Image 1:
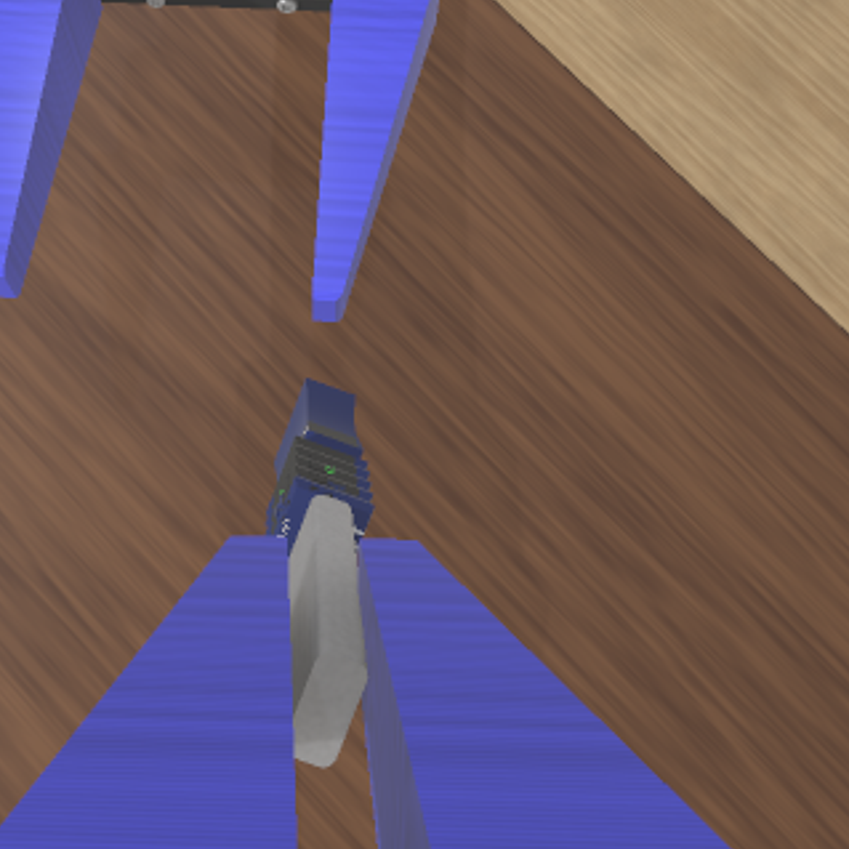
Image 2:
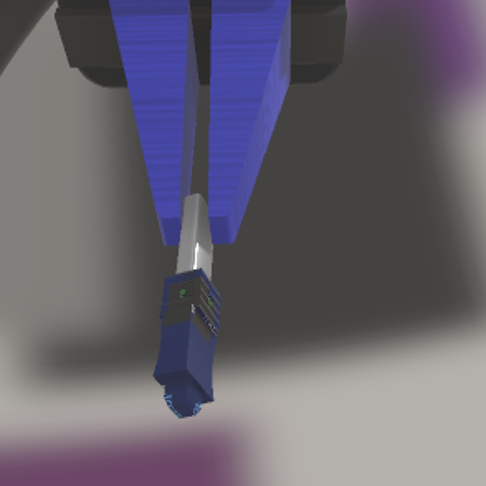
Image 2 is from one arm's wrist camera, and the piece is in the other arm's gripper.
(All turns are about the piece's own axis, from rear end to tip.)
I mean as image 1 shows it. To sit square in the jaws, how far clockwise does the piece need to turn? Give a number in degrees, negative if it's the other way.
-19
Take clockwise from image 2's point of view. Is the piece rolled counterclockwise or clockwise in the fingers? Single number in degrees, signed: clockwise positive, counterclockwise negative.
-19
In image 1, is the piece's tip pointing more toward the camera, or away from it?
away
